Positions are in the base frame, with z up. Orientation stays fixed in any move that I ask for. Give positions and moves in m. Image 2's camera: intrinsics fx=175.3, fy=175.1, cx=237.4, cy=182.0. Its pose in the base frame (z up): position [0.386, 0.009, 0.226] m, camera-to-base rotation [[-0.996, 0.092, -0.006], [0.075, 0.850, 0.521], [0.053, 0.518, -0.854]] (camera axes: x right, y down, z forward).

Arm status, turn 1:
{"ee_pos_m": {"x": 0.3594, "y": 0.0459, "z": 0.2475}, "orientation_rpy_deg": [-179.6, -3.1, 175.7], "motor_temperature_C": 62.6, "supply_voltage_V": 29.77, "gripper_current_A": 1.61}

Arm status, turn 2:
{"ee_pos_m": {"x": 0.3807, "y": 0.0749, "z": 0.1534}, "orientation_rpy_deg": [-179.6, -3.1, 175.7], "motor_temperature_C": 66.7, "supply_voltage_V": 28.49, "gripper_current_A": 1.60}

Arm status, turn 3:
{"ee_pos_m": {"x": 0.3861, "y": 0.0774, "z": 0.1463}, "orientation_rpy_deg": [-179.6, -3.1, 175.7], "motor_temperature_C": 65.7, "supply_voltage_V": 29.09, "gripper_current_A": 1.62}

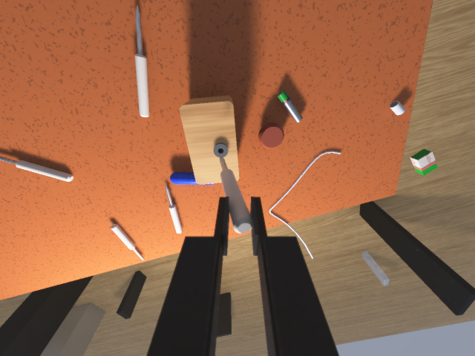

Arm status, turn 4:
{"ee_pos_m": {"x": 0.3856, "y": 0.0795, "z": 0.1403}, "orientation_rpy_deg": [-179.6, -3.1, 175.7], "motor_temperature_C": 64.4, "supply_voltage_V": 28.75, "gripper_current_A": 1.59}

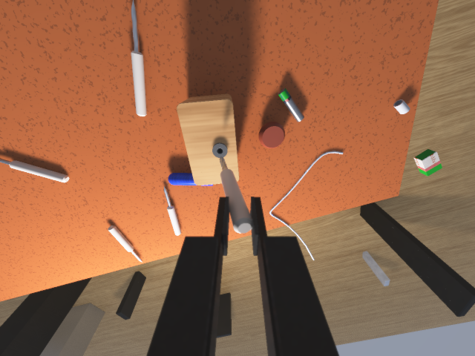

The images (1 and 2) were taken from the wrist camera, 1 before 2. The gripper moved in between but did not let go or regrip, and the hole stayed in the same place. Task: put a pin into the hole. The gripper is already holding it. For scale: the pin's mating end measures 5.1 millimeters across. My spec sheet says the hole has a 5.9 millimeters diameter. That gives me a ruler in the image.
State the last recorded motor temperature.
64.4 C

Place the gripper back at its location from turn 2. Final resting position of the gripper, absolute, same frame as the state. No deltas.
{"x": 0.3807, "y": 0.0749, "z": 0.1534}

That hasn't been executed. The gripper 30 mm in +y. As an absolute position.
{"x": 0.3856, "y": 0.1095, "z": 0.1403}
